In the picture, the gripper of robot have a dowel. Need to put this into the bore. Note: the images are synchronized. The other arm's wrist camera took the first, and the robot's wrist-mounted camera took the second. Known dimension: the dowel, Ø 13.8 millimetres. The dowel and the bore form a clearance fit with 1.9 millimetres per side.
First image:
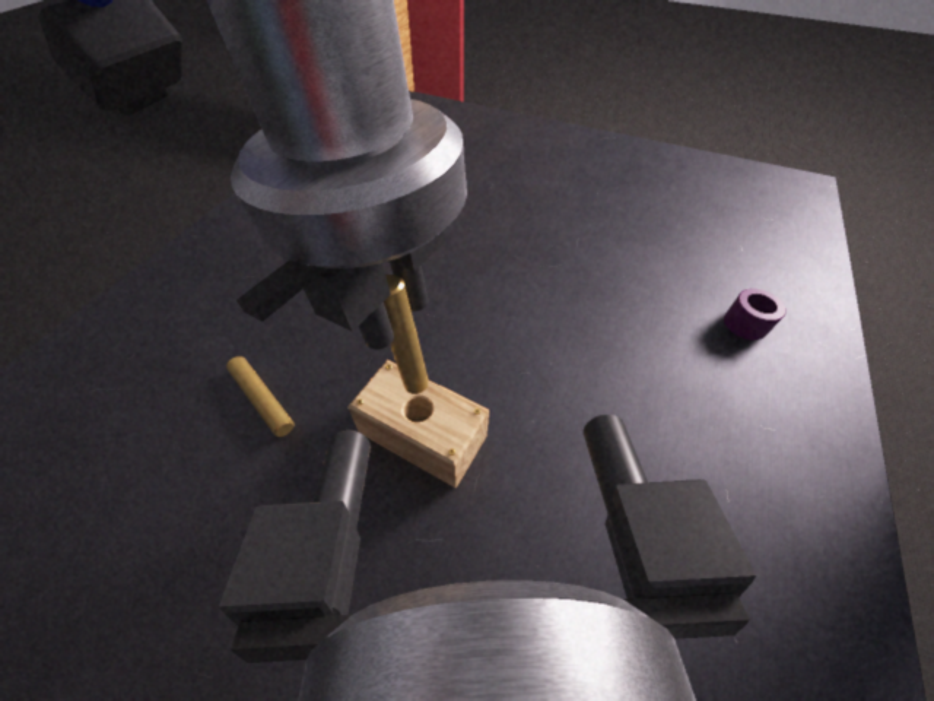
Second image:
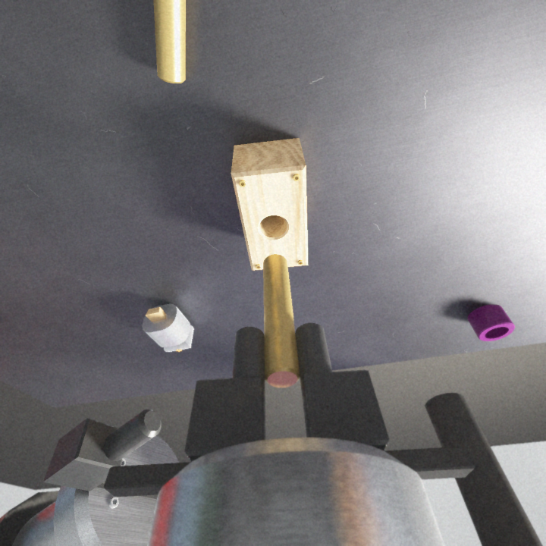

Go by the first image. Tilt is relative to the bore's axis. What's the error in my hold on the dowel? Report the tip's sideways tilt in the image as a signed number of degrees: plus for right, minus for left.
4°
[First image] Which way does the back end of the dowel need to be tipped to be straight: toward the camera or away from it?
The back end needs to be tipped toward the camera.
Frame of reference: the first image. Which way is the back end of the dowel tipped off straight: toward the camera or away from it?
The back end is tipped away from the camera.
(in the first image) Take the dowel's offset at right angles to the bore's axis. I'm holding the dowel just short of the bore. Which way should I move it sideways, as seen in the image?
Left.
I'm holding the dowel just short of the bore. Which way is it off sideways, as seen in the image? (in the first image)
Right.
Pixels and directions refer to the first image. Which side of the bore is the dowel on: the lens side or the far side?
the lens side
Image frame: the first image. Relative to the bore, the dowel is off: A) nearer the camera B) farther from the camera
A
